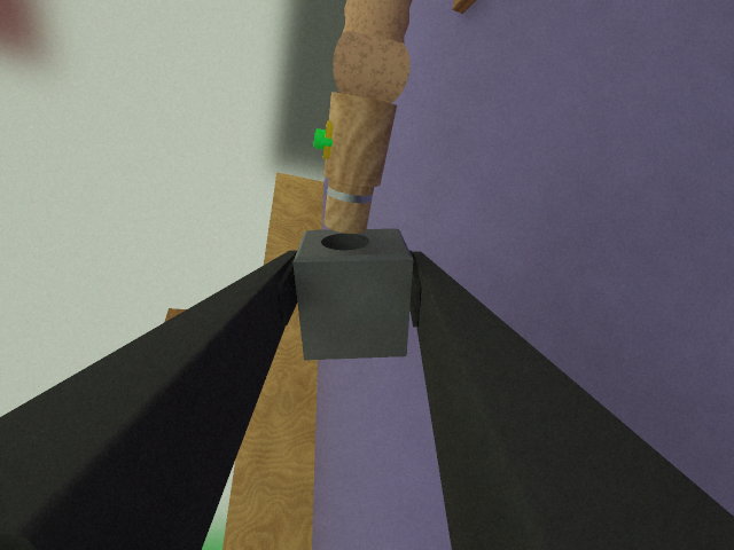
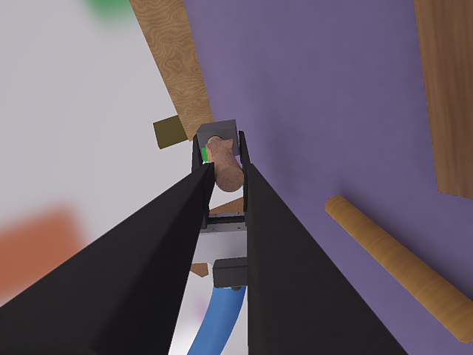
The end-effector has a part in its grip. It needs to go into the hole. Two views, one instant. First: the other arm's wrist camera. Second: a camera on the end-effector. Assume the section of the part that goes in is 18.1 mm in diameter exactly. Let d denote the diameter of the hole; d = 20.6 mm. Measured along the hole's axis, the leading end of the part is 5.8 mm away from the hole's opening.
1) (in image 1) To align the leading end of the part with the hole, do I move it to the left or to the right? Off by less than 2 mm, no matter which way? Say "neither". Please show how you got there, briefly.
Tip at (345, 226), hole at (345, 241)
Gap along the axis ≈ 5.8 mm
Pushed straight in, it lands at (345, 239)
Its miss has a component of 0.1 px to the right
Scale that way ≈ 2.35 px/mm
Offset = 0.1 / 2.35 = 0.0 mm
Answer: neither

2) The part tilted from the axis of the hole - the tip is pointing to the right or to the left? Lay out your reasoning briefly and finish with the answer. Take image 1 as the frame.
Tip at (345, 226)
50 mm back along its center line: (365, 92)
If it were straight, that would be at (340, 89)
The difference has a component of 24.7 px to the right
At about 2.84 px/mm, that's 24.7 / 2.84 = 8.7 mm
Its rear end leans asin(8.7 / 50) = 10° that way, so its tip points to the left
Answer: Left

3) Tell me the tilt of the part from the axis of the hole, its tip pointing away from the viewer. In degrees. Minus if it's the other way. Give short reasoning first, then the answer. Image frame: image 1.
If it were straight, the part would be seen about 72° from end-on
It's seen about 72° from end-on
Its rear end leans 72 - 72 = 0°
Answer: 0

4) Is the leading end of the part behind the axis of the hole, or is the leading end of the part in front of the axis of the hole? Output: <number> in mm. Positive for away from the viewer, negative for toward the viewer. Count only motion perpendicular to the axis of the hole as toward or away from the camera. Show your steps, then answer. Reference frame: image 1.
Image 1: tip at (345, 226), hole at (345, 241)
Image 2: tip at (215, 144), hole at (216, 144)
Let g be the gap along the axis, d the offset away from image 1's camera, and s the offset to the right in image 1
s ≈ 0.1 mm
In image 1 it looks 6.1 mm out along the axis: 0.94 g + 0.35 d = 6.1
In image 2 it looks -0.2 mm out along the axis: 0.27 g - 0.88 d - 0.39 s = -0.2
Solving: g = 5.8 mm, d = 2.0 mm
Answer: 2.0
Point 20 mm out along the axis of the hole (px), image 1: (344, 193)
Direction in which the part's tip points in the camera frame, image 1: [-0.17, 0.88, 0.44]
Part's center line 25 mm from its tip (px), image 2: (218, 150)
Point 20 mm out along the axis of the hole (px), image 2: (214, 149)
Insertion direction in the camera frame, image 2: [-0.03, -0.41, 0.91]
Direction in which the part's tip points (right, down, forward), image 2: [-0.20, -0.40, 0.90]
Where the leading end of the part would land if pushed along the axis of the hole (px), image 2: (215, 142)

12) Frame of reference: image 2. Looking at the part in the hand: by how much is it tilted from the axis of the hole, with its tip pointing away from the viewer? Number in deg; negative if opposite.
3

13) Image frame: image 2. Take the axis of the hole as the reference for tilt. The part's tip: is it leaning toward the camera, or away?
away
